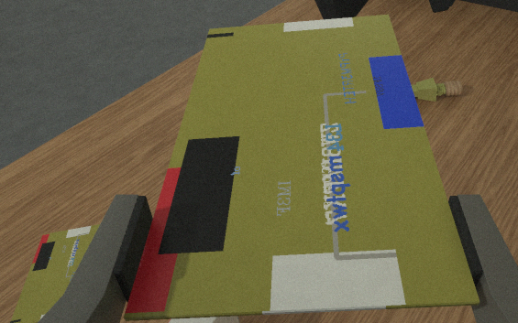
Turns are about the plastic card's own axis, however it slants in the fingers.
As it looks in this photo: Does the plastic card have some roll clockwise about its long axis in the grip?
No
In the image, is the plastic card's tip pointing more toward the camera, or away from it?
Away
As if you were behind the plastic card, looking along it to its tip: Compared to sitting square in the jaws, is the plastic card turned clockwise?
No
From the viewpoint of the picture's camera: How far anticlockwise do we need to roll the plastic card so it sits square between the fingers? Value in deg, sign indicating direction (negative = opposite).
-5
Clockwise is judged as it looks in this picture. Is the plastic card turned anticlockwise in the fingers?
Yes
